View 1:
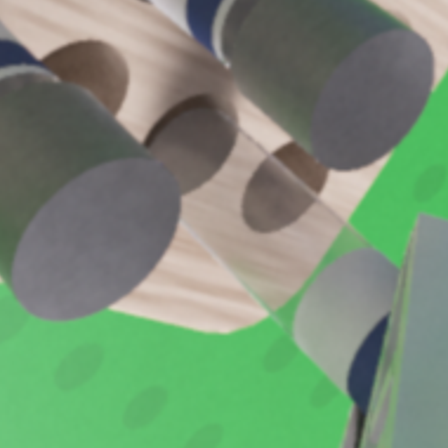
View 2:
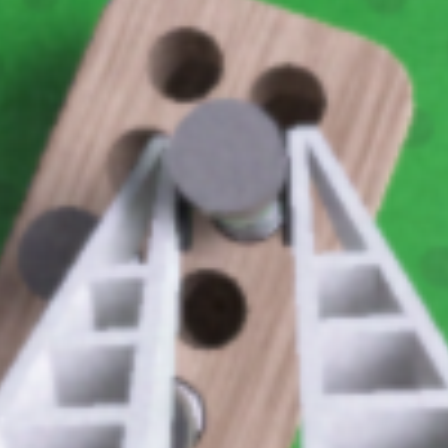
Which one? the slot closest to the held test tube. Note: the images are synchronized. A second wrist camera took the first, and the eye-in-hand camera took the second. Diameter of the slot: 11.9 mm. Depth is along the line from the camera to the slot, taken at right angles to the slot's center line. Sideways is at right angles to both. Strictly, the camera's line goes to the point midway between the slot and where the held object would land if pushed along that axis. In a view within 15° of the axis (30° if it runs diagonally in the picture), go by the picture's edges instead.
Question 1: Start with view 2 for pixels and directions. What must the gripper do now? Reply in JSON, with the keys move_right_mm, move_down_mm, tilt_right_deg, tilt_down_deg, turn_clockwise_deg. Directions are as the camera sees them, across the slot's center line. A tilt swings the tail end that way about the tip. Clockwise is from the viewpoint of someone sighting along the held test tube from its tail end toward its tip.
{"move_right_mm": -0.3, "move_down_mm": -0.3, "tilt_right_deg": 0, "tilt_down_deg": 0, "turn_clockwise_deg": 0}
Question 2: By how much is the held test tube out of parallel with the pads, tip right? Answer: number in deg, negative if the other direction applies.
0
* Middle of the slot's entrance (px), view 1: (189, 146)
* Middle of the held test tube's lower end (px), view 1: (186, 150)
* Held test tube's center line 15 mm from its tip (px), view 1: (274, 234)
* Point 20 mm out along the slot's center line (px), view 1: (309, 261)
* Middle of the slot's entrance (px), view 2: (247, 204)
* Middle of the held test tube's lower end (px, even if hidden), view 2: (249, 206)
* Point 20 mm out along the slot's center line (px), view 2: (239, 187)
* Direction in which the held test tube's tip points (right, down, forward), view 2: [0.07, 0.18, 0.98]
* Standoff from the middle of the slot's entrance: 0.2 mm
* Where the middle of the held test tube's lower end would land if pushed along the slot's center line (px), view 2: (249, 206)
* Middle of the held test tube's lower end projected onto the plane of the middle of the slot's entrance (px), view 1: (185, 149)
